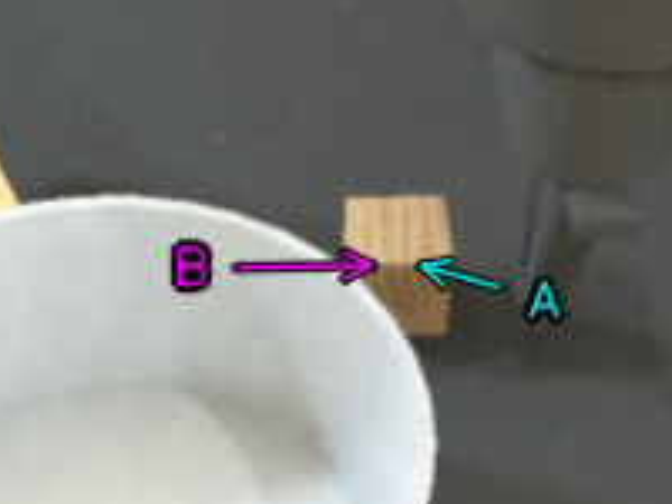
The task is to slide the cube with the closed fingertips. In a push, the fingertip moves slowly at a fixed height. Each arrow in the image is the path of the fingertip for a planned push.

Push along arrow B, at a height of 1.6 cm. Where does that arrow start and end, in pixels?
From (236, 267) to (371, 265)

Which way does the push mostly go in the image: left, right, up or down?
right

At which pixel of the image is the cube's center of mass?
(395, 265)

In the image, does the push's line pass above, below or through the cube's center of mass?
Through it

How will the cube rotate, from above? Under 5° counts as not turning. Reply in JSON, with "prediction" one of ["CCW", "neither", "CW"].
{"prediction": "neither"}
